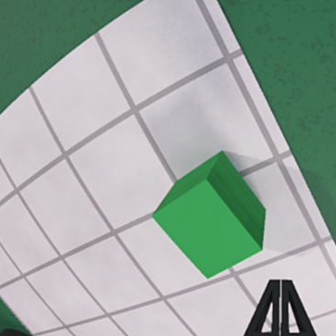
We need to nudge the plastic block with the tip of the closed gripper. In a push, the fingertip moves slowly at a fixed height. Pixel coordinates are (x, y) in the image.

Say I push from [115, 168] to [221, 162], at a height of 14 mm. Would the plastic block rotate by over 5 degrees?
Yes.
